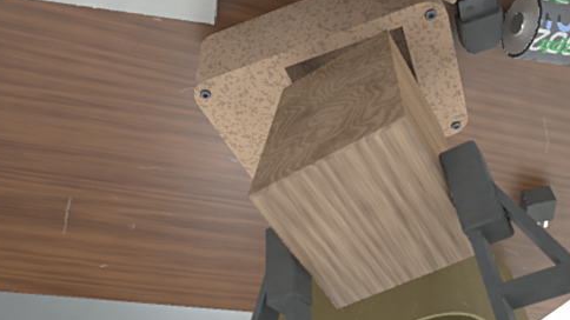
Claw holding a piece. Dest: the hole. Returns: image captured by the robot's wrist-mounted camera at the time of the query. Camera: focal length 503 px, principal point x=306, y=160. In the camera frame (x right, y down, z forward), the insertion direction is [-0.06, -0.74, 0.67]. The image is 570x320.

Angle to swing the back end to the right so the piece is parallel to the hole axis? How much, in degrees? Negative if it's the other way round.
+4

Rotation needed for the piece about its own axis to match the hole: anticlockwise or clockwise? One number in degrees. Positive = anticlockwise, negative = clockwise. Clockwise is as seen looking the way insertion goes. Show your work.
Across its leading end, its midline runs from x=315, y=132 to x=413, y=80
Matched to the hole, that would run from x=310, y=123 to x=417, y=90
So it's rolled about 12° anticlockwise
=> -12

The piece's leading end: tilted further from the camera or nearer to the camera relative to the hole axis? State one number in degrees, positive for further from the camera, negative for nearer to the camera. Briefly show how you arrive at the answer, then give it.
Leading end at x=362, y=107
50 mm back along its center line: x=365, y=176
If it were straight, that would be at x=384, y=214
The difference has a component of 33.4 px nearer to the camera
At about 2.03 px/mm, that's 33.4 / 2.03 = 16.5 mm
Its back end leans asin(16.5 / 50) = 19° that way, so its leading end points further from the camera
=> +19

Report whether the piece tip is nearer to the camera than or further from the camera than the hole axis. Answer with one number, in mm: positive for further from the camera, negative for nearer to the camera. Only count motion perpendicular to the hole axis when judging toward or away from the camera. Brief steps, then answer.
Leading end at x=362, y=107, hole at x=359, y=91
Gap along the axis ≈ 9.0 mm
Pushed straight in, it lands at x=359, y=91
Its miss has a component of 0.1 px further from the camera
Scale that way ≈ 1.96 px/mm
Offset = 0.1 / 1.96 = 0.1 mm
=> +0.1
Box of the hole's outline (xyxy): [284, 25, 426, 144]
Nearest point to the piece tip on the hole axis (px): x=362, y=107
